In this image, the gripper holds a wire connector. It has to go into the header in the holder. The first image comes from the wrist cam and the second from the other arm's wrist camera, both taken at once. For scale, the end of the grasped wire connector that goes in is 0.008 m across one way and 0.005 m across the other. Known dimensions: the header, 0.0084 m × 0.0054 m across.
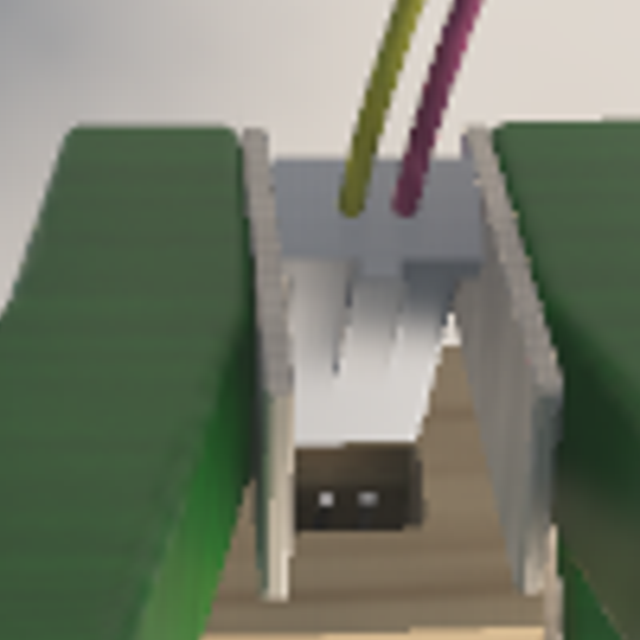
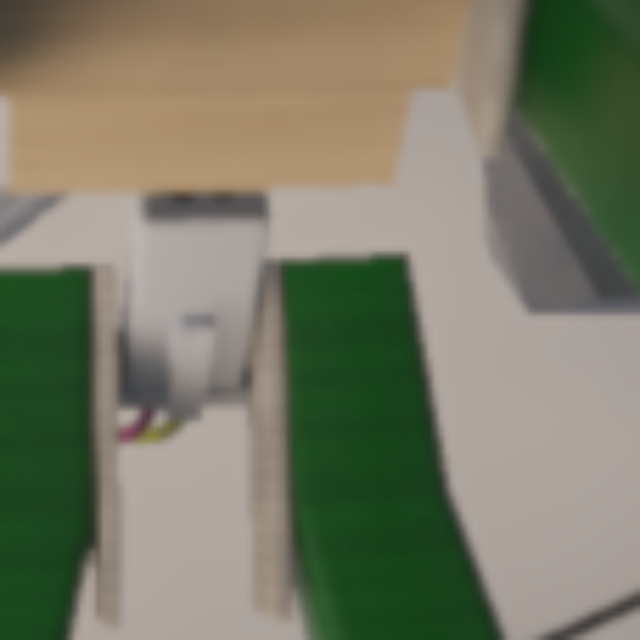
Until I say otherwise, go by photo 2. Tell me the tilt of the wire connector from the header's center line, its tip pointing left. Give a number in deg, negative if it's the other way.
-1

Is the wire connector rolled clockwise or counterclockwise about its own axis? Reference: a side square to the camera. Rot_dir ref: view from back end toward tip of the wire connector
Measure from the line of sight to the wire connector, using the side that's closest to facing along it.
Clockwise
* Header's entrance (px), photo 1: (349, 487)
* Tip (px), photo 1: (339, 403)
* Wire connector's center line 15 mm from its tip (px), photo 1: (366, 265)
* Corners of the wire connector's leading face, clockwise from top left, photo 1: (263, 361), (412, 361), (417, 445), (265, 445)
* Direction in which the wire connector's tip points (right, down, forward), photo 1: [-0.01, 0.67, 0.75]
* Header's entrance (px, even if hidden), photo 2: (192, 70)
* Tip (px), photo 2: (202, 191)
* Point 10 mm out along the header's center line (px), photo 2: (182, 178)
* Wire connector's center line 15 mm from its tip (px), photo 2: (184, 330)
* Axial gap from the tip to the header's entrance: 1.1 cm
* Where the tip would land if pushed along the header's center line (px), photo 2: (215, 69)
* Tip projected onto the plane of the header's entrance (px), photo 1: (325, 489)
